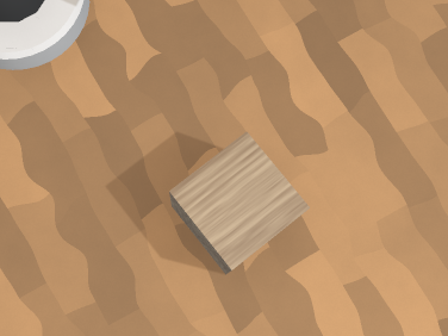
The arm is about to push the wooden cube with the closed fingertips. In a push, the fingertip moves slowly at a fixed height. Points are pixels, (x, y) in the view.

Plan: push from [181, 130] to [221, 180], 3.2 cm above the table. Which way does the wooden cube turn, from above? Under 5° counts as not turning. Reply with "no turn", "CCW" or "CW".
no turn
